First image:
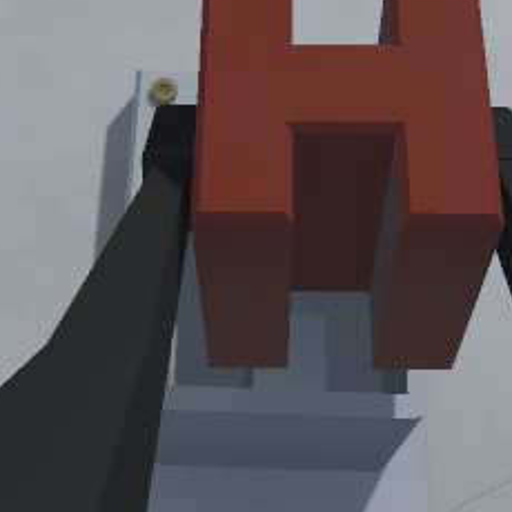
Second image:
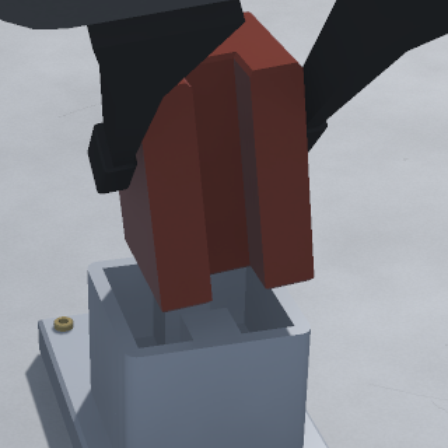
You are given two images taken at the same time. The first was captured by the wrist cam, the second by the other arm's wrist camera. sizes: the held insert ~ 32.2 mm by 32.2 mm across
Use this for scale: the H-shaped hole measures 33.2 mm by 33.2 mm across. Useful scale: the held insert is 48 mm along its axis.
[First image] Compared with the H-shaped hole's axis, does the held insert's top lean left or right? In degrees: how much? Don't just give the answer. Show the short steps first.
Leading end at x=327, y=255
30 mm back along its center line: x=336, y=158
If it were straight, that would be at x=361, y=164
The difference has a component of 24.8 px left
At about 8.28 px/mm, that's 24.8 / 8.28 = 3.0 mm
Its top leans asin(3.0 / 30) = 6° that way, so its leading end points right
So: 6° left
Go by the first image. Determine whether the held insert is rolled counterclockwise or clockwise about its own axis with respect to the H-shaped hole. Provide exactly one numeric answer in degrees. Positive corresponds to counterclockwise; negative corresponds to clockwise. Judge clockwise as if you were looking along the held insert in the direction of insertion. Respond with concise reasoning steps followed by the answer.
Across its leading end, its midline runs from x=220, y=254 to x=435, y=256
Matched to the H-shaped hole, that would run from x=220, y=254 to x=435, y=256
So it's rolled about 0°
So: 0
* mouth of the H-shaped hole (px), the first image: x=289, y=273
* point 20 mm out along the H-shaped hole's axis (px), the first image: x=306, y=219
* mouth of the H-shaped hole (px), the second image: x=195, y=296
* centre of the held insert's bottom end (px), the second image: x=216, y=261
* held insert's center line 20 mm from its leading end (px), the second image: x=209, y=177
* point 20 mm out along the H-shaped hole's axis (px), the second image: x=197, y=213
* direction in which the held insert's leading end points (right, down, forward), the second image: [0.07, 0.86, 0.51]
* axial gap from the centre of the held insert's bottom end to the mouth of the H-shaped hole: 7.9 mm
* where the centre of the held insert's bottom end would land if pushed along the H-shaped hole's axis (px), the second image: x=216, y=294
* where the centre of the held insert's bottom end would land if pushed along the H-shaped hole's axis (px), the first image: x=320, y=275
